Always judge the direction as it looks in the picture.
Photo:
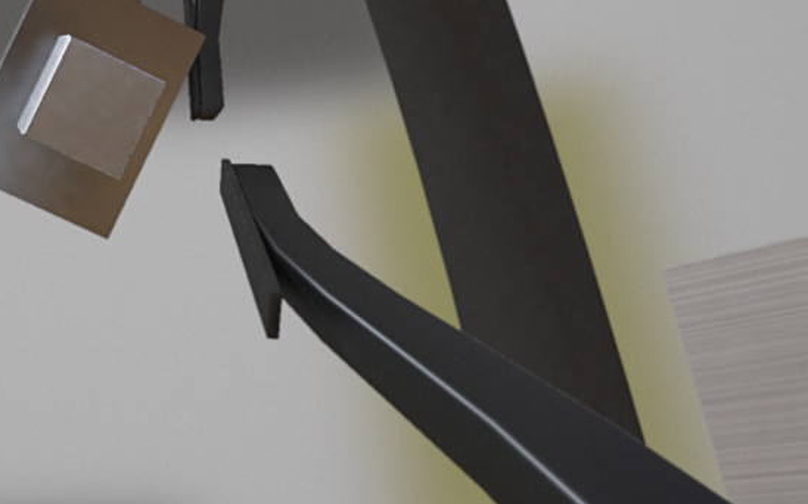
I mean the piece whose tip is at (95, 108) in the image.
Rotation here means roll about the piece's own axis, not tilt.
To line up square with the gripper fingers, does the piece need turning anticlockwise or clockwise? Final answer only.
Anticlockwise

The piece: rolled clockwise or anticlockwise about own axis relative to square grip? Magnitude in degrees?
23 deg clockwise

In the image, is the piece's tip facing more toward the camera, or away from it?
Toward
